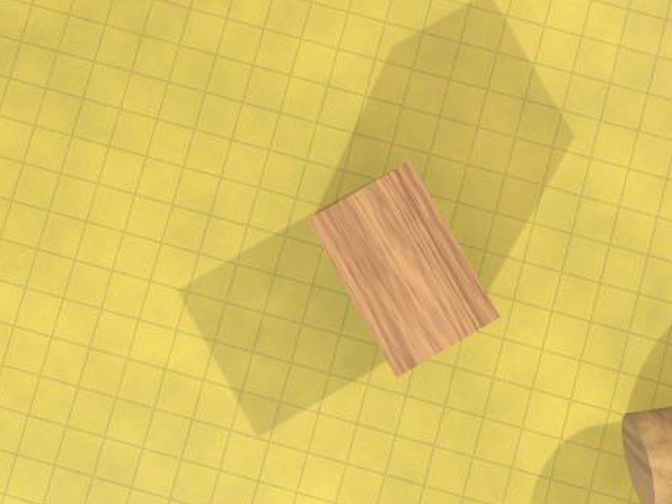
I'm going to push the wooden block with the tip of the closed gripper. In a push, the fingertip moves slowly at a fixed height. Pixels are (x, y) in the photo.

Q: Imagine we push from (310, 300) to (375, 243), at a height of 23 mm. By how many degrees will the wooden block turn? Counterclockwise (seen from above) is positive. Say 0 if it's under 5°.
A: -17
